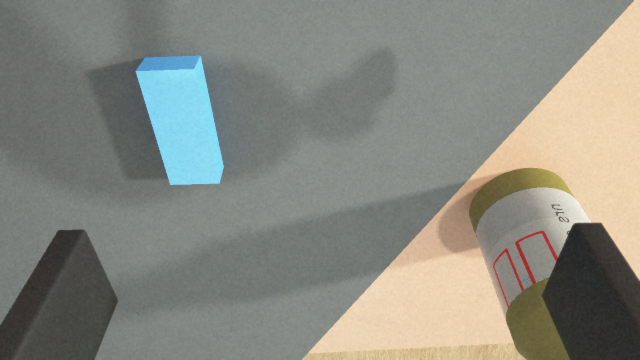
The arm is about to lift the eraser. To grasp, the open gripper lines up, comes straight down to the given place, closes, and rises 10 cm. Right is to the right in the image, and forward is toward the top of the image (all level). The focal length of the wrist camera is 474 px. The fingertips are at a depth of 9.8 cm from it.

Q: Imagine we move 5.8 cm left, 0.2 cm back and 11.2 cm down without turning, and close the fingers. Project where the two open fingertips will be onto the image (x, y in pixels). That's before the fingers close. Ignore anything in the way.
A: (59, 51) and (295, 46)

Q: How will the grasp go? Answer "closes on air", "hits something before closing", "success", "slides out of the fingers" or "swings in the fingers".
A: success
